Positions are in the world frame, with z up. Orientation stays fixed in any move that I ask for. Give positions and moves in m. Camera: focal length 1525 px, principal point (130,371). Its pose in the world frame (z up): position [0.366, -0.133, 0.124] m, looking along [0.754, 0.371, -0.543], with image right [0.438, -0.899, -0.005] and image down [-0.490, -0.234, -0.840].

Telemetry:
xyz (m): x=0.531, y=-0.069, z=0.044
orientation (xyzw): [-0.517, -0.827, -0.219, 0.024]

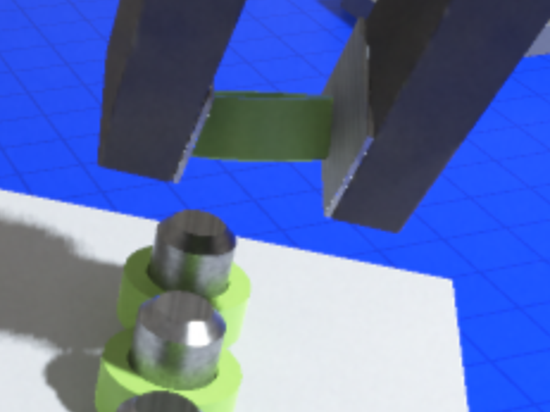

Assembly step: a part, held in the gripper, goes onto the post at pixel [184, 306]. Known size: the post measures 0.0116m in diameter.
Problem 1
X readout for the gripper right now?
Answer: 0.531 m
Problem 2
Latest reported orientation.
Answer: [-0.517, -0.827, -0.219, 0.024]
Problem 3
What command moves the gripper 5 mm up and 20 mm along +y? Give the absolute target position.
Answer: x=0.531, y=-0.049, z=0.049
